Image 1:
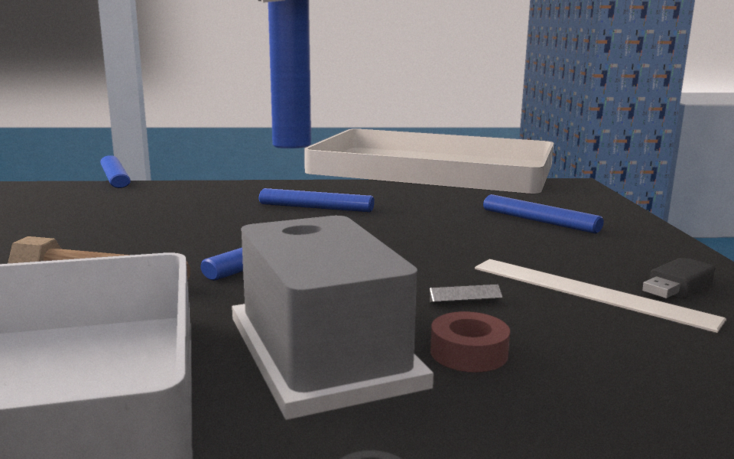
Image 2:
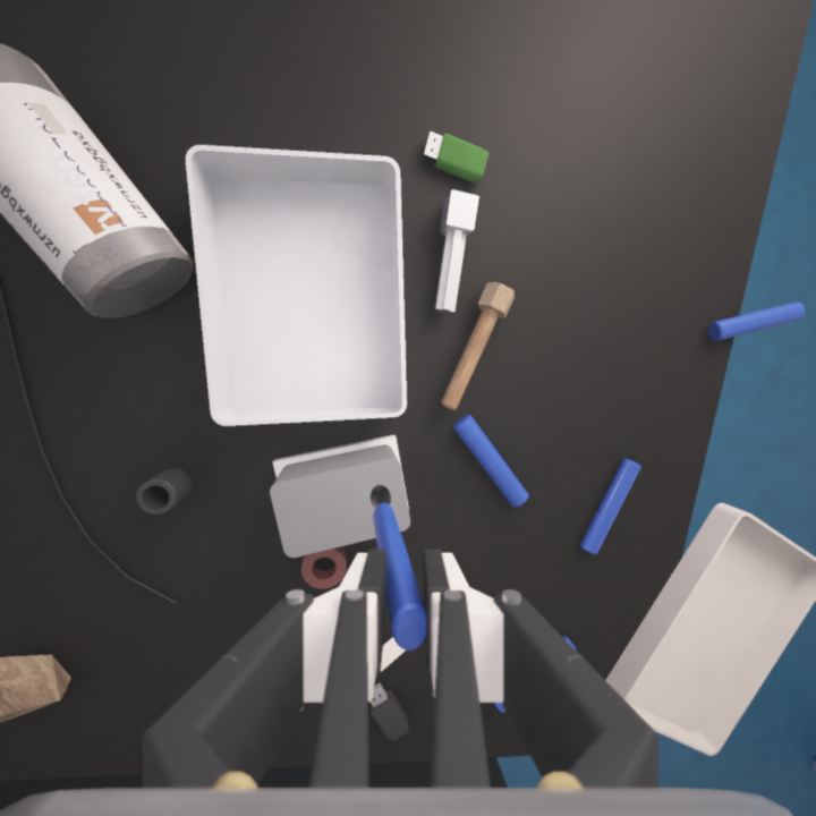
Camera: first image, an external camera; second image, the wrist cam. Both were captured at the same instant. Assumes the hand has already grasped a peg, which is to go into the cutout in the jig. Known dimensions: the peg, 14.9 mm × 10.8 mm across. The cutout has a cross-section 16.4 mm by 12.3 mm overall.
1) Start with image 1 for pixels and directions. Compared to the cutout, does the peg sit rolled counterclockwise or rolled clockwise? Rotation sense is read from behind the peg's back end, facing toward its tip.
Clockwise

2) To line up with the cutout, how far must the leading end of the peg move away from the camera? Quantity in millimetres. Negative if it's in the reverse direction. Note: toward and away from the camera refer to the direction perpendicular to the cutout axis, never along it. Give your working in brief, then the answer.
Image 1: tip at [292, 146], cutout at [302, 229]
Image 2: tip at [383, 516], cutout at [380, 497]
Let g be the gap along the axis, d the offset away from image 1's camera, and s the offset to the right in image 1
s ≈ -3.2 mm
In image 1 it looks 32.2 mm out along the axis: 0.95 g + 0.3 d = 32.2
In image 2 it looks -0.9 mm across the axis (right is positive): 0.94 d - 0.33 s = -0.9
Solving: g = 34.6 mm, d = -2.1 mm
So: 2.1
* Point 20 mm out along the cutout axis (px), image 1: [301, 181]
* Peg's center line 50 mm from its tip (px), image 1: [288, 9]
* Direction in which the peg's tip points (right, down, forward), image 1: [-0.01, 0.96, 0.30]
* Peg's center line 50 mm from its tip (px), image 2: [397, 573]
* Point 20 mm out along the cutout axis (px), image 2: [384, 511]
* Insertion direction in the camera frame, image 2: [-0.16, -0.12, 0.98]
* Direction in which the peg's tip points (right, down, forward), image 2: [-0.17, -0.12, 0.98]
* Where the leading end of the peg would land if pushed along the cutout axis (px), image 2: [377, 492]
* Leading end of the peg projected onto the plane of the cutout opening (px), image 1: [294, 231]
